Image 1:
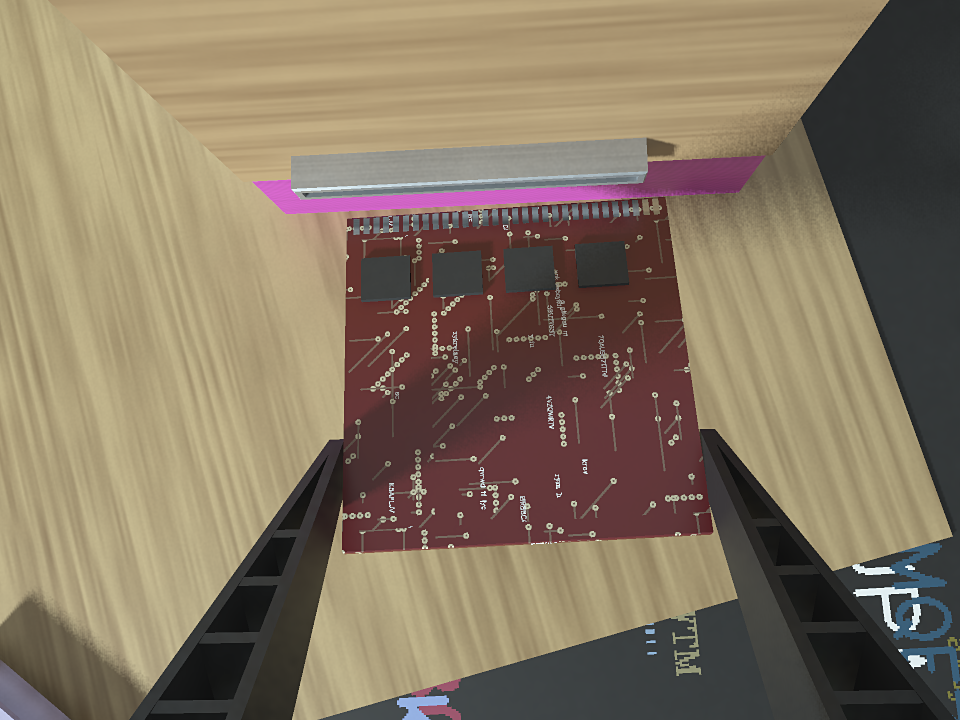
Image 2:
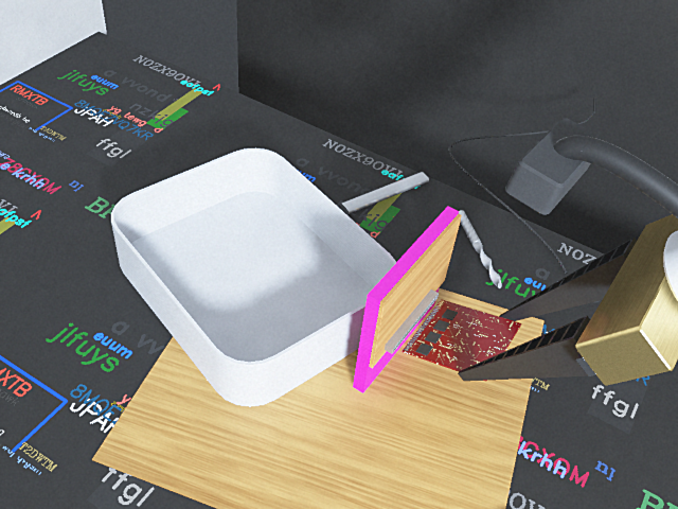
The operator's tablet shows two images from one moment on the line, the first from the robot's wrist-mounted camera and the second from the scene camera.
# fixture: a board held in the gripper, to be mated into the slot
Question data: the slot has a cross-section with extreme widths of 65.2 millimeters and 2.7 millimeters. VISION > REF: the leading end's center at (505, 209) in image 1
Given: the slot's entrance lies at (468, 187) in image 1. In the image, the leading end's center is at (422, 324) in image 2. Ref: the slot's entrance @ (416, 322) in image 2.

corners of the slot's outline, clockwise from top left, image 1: (302, 193), (637, 176), (636, 181), (306, 197)
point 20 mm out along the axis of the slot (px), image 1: (470, 288)
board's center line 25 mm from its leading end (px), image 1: (512, 322)
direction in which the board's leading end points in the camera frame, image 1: [-0.04, -0.93, 0.36]
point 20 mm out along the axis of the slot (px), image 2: (439, 335)
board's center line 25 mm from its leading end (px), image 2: (451, 334)
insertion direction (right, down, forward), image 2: [-0.82, -0.45, 0.35]
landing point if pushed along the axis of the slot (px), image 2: (419, 323)
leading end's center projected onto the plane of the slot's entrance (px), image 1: (504, 196)
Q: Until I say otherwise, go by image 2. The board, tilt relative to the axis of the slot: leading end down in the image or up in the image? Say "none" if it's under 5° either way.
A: down
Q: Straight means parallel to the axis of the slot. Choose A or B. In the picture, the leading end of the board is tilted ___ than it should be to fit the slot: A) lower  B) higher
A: A
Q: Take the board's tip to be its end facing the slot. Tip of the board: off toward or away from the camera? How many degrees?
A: Away, 10.2°
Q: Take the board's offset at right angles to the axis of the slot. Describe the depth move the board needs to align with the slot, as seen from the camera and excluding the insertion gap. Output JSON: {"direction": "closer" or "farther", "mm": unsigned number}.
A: {"direction": "closer", "mm": 9.8}
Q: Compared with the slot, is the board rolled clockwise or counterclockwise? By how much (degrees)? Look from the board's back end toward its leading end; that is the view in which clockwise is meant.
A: 1.4° clockwise
